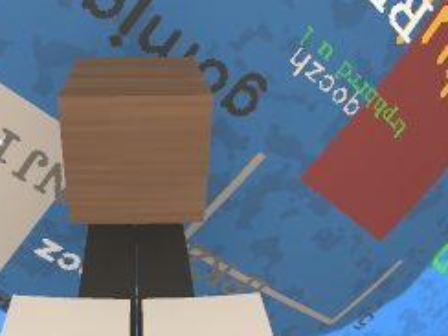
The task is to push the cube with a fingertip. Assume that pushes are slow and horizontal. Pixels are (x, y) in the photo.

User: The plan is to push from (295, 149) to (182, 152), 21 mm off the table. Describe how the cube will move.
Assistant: It slides along with almost no turn.
